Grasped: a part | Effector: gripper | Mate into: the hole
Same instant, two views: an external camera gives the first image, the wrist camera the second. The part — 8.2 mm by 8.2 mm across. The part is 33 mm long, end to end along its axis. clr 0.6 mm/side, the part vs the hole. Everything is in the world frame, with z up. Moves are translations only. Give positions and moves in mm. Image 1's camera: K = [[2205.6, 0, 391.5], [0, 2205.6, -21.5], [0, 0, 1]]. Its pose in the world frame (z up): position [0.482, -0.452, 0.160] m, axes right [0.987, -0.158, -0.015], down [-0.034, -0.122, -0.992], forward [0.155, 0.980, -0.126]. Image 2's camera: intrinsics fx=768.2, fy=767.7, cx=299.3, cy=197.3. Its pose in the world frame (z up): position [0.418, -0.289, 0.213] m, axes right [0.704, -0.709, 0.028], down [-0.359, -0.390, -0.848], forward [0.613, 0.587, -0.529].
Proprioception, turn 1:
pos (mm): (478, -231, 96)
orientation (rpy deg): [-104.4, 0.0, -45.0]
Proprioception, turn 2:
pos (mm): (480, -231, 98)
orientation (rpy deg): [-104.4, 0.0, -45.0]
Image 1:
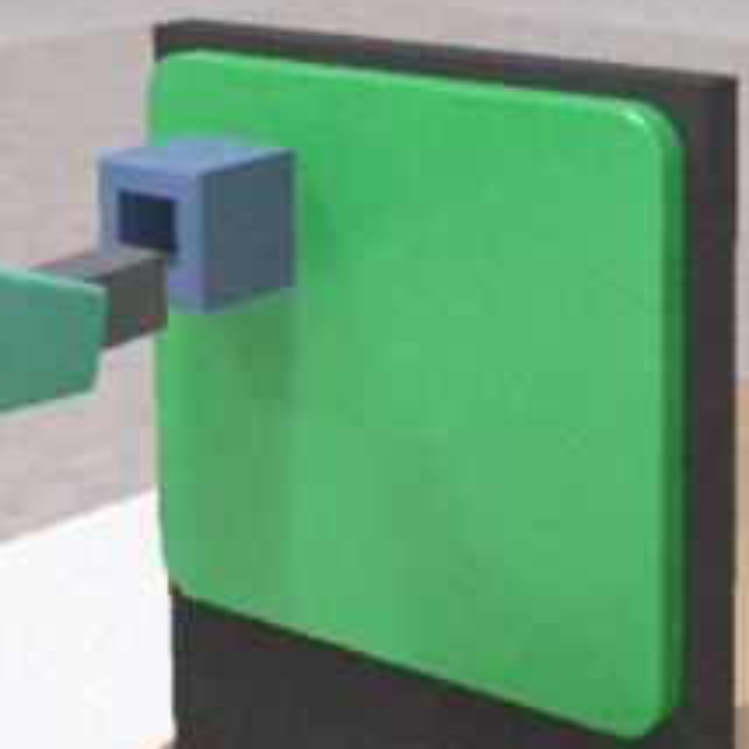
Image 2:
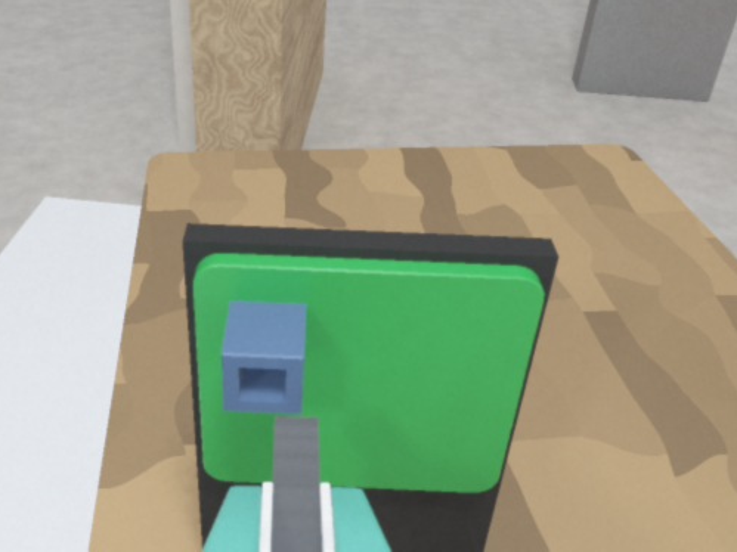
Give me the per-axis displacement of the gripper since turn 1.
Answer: (2, 0, 2)
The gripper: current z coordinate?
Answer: 98 mm
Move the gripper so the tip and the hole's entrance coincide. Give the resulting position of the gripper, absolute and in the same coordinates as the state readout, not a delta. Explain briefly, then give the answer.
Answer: Now at (480, -231, 98)
Move by (1, 11, 3)
x: 480 + 1 = 481
y: -231 + 11 = -220
z: 98 + 3 = 101
Final answer: (481, -220, 101)
